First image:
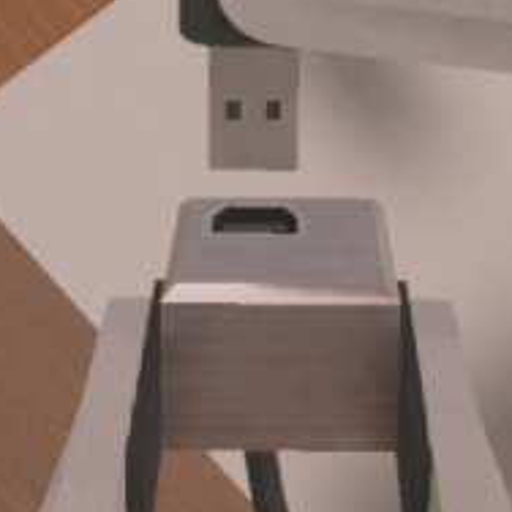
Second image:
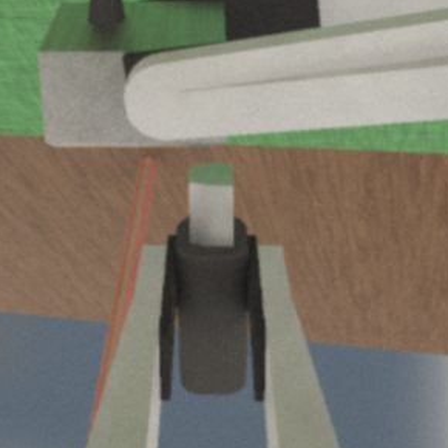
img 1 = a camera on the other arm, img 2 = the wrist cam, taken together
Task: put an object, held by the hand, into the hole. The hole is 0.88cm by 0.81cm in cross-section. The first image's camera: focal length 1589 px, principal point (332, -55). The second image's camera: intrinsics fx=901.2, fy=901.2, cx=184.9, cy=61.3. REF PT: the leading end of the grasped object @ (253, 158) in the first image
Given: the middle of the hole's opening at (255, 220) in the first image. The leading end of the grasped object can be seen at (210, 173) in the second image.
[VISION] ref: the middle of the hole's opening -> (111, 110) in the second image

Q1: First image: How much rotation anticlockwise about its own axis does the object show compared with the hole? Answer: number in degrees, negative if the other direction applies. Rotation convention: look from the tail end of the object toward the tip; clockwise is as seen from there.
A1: 0
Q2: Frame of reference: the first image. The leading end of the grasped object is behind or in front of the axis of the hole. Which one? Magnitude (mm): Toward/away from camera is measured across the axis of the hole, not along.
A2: In front, 16 mm
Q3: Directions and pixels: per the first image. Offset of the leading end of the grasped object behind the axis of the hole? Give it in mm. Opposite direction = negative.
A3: -16
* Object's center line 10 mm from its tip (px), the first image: (254, 53)
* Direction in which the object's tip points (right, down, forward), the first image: [-0.02, 0.98, 0.18]
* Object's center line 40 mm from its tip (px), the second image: (213, 362)
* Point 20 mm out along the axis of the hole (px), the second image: (116, 215)
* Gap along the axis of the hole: 12 mm
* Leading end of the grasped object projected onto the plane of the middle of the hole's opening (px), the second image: (210, 110)
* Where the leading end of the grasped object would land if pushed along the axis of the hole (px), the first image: (252, 280)
